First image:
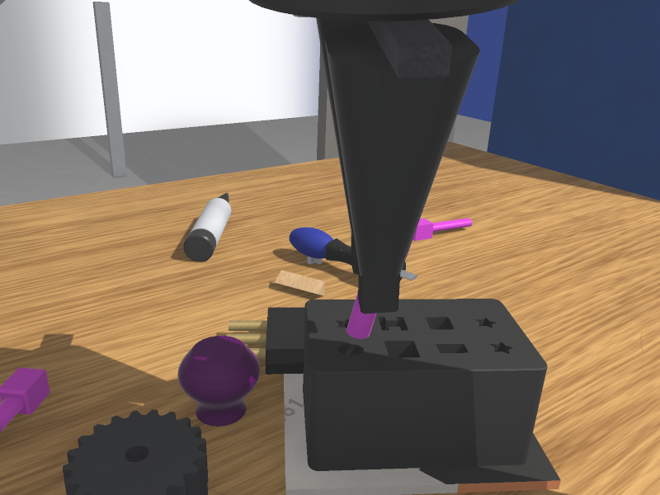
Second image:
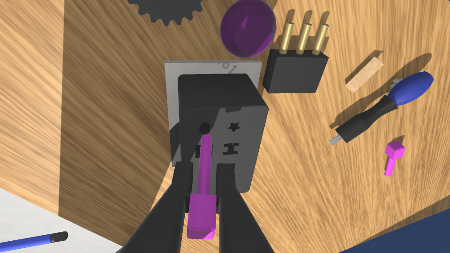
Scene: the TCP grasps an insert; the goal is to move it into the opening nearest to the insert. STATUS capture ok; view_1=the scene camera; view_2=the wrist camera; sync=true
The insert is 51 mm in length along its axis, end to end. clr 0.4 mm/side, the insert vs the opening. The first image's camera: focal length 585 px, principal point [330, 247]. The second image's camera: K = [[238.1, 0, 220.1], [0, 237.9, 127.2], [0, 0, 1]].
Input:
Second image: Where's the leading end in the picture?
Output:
[206, 139]

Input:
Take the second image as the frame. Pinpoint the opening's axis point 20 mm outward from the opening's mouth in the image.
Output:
[210, 153]

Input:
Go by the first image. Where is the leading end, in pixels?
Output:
[357, 332]

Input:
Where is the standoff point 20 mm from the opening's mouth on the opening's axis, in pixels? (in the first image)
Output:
[354, 297]

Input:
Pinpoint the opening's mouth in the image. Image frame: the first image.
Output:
[350, 349]

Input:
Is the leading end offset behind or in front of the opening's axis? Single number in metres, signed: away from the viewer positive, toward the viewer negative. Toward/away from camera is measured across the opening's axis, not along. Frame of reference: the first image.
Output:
+0.0003

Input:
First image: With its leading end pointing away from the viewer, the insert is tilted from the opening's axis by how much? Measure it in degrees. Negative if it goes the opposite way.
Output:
+9.2

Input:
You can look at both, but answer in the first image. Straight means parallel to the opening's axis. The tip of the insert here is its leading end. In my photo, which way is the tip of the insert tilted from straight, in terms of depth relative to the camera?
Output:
Away from the camera

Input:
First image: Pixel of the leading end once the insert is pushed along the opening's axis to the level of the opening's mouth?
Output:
[356, 349]

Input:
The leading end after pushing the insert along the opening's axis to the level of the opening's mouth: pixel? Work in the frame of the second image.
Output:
[204, 131]

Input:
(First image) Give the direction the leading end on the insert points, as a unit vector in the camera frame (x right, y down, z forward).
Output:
[-0.21, 0.82, 0.53]

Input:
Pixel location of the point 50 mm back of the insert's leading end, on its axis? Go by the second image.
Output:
[200, 233]

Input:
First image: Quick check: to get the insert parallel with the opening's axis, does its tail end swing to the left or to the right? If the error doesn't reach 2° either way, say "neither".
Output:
Left

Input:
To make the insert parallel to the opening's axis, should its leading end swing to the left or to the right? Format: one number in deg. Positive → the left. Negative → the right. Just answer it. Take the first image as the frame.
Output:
-10.6

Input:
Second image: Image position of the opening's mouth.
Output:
[205, 128]
